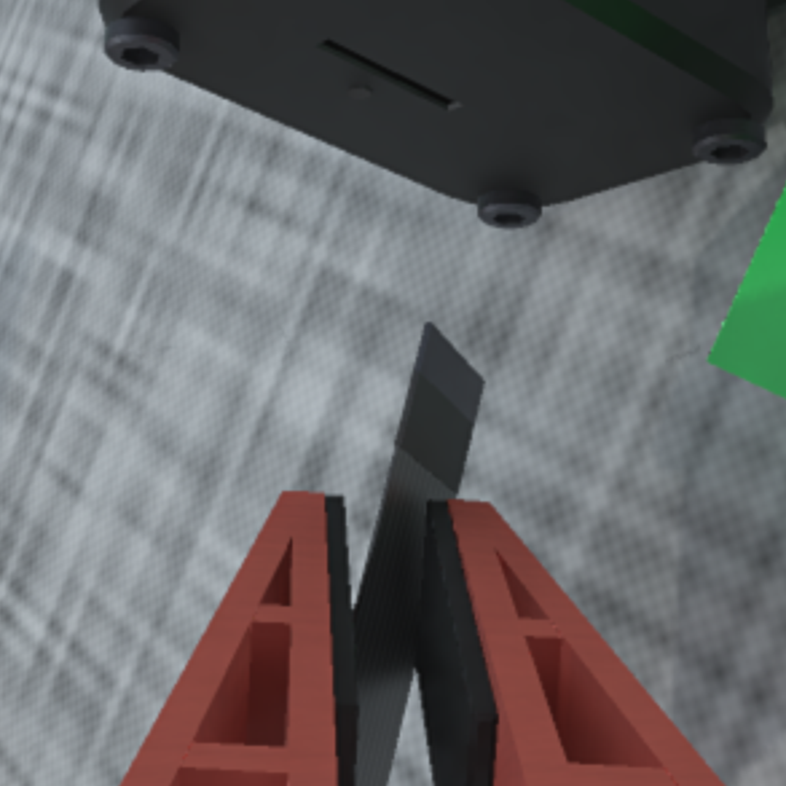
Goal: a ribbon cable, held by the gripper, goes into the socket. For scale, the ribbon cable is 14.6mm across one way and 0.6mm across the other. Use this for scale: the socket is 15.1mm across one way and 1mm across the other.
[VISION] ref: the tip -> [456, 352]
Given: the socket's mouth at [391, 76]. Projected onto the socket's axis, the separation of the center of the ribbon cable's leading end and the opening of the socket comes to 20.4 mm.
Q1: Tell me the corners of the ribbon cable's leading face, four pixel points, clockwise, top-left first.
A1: [425, 321], [432, 322], [485, 380], [478, 379]
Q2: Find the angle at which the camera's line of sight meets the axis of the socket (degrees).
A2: 63°
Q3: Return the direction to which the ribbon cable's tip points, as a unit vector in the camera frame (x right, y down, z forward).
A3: [0.27, -0.91, 0.32]
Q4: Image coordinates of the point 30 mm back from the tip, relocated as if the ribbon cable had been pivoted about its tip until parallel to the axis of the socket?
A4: [451, 744]
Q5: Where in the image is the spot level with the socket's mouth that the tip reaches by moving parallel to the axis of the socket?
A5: [459, 125]
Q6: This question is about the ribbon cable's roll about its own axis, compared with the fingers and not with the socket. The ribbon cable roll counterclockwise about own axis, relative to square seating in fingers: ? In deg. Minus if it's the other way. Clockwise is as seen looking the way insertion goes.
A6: 24
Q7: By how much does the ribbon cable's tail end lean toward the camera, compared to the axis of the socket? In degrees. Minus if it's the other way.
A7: -2
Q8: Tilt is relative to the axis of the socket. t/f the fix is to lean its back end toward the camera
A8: true
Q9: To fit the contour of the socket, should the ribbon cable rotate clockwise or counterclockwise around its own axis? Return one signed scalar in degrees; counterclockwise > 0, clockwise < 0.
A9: 24
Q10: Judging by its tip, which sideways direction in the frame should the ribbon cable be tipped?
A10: Left
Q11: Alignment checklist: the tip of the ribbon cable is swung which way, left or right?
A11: right
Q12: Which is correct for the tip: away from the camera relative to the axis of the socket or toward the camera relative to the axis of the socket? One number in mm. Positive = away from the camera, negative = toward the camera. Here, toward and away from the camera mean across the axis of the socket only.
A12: 9.1
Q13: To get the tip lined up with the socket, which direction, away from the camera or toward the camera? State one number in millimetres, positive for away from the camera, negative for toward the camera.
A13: -9.1
